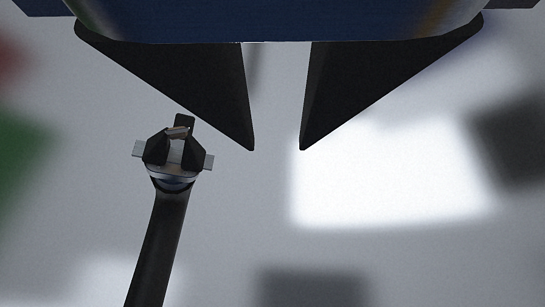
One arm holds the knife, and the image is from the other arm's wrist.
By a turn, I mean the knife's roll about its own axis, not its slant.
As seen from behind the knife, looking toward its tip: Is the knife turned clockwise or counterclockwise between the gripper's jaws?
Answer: clockwise
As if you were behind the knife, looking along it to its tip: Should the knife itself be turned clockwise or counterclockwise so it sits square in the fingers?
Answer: counterclockwise
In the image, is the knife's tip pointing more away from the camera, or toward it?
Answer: toward
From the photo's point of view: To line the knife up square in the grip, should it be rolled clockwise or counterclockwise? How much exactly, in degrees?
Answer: 22.7° clockwise
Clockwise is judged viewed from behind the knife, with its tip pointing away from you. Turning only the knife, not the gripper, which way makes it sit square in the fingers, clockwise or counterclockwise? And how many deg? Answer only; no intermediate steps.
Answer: 22.7° counterclockwise
